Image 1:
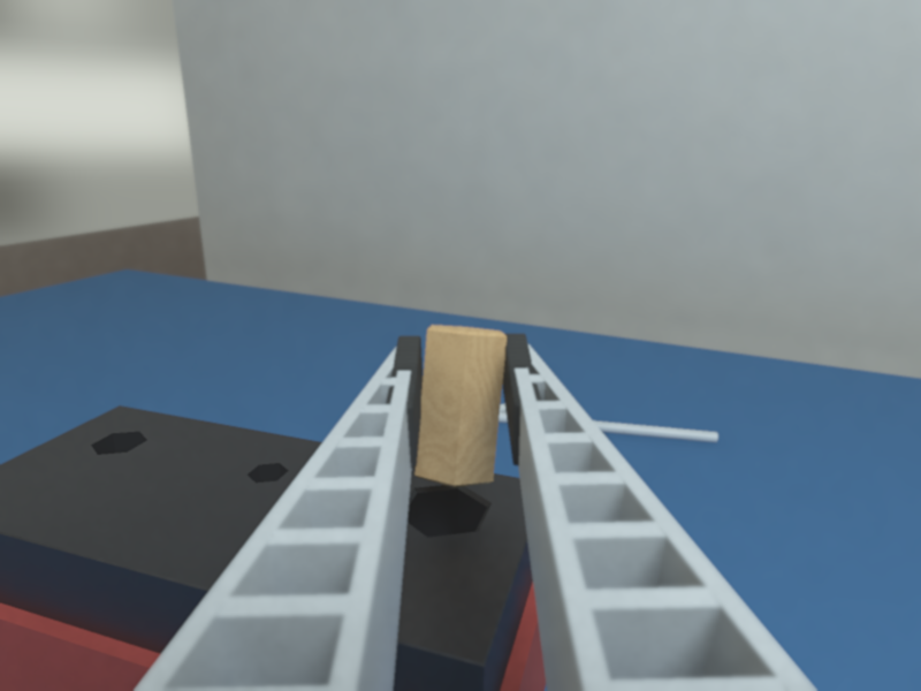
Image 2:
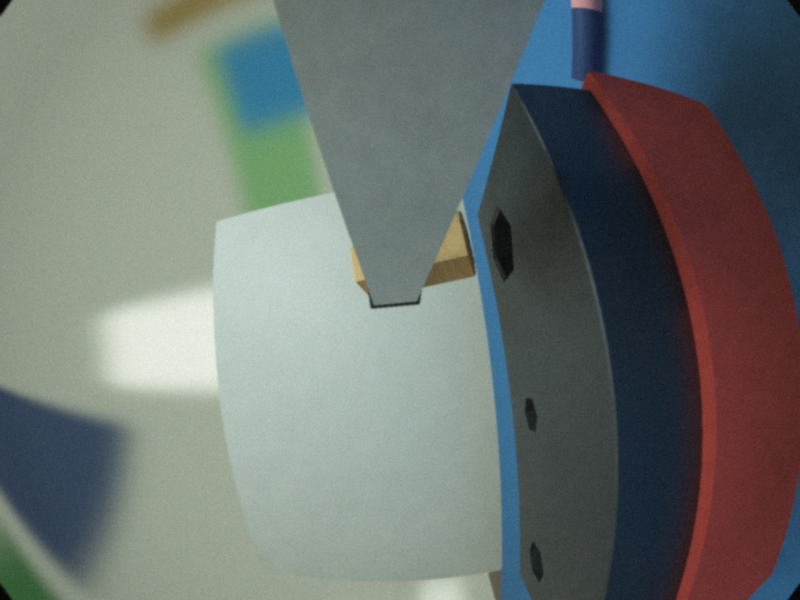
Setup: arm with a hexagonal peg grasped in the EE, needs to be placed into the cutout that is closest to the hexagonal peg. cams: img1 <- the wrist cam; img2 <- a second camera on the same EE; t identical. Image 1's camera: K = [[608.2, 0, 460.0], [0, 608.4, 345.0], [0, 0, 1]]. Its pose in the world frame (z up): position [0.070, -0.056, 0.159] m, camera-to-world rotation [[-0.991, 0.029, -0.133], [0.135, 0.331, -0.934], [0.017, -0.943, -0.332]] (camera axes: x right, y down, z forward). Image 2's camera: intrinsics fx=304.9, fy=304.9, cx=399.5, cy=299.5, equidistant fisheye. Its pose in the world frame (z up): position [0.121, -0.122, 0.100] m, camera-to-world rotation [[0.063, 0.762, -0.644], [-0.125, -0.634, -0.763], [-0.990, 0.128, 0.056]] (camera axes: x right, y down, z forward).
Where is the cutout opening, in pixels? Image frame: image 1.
(444, 508)

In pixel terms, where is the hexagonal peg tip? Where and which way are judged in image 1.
(453, 474)

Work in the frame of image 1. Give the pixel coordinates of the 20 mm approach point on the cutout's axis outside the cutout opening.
(445, 434)

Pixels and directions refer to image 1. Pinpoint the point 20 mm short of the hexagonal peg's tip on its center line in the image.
(461, 391)

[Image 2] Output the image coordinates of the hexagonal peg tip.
(469, 242)

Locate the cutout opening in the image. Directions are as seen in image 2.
(501, 244)

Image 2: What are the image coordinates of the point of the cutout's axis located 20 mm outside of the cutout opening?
(435, 251)

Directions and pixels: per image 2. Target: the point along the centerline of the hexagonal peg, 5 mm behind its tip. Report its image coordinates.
(453, 245)

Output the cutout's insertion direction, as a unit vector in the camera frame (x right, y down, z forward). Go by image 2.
[0.99, -0.13, -0.06]

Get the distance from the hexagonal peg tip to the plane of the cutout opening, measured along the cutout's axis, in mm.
9.5

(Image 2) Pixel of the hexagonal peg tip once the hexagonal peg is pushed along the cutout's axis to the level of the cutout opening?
(499, 239)

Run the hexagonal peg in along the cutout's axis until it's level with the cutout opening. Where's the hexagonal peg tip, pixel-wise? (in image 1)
(453, 508)

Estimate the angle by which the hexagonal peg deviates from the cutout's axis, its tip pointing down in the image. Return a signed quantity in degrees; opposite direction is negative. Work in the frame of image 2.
-6

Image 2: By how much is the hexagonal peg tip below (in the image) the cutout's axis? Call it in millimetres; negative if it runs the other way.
-1.6

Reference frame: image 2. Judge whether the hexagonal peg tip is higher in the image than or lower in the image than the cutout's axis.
Higher

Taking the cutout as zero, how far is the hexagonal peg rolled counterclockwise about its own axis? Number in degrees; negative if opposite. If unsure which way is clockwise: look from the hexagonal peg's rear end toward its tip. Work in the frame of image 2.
18

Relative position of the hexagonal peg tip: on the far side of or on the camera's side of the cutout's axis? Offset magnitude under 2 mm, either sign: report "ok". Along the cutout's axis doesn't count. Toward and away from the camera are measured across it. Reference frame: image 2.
ok

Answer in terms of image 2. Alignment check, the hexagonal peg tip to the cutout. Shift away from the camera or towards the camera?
Towards

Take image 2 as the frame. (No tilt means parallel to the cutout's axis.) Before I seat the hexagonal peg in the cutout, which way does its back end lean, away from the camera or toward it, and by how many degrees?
Away from the camera, by 14 degrees.

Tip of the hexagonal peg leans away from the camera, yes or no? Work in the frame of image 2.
No

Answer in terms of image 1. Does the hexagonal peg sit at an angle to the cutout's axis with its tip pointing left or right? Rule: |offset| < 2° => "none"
Left

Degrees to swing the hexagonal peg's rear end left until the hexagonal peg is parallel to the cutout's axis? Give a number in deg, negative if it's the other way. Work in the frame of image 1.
4
